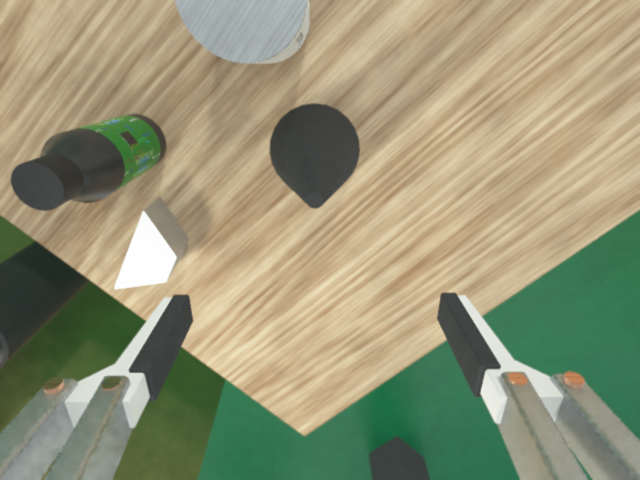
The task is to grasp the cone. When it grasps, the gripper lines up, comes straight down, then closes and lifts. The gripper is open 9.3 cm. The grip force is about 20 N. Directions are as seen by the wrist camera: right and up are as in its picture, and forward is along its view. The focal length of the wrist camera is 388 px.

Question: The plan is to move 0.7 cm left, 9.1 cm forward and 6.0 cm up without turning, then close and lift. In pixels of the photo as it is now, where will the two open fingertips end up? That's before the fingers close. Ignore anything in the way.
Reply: [230, 183] and [382, 182]

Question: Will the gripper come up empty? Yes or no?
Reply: No

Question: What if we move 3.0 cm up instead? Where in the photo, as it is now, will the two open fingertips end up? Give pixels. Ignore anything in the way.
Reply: [191, 229] and [438, 227]

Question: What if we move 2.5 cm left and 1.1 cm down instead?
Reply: [124, 336] and [371, 333]

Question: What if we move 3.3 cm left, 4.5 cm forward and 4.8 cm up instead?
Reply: [155, 194] and [343, 193]

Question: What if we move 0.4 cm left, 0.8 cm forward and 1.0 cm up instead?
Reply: [188, 279] and [422, 277]

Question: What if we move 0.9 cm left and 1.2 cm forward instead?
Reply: [178, 302] and [406, 301]

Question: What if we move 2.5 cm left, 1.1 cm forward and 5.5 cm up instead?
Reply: [139, 167] and [368, 166]

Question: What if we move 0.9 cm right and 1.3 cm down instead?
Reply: [215, 343] and [461, 341]
